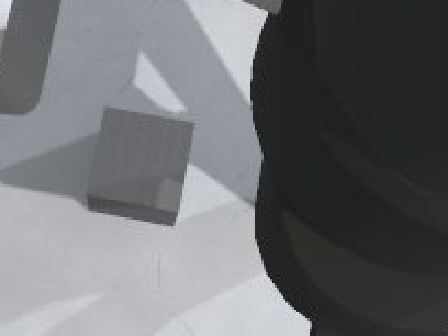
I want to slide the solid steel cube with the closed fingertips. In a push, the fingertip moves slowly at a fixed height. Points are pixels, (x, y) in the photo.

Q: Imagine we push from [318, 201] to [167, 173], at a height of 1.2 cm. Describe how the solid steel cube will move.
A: It slides along with almost no turn.
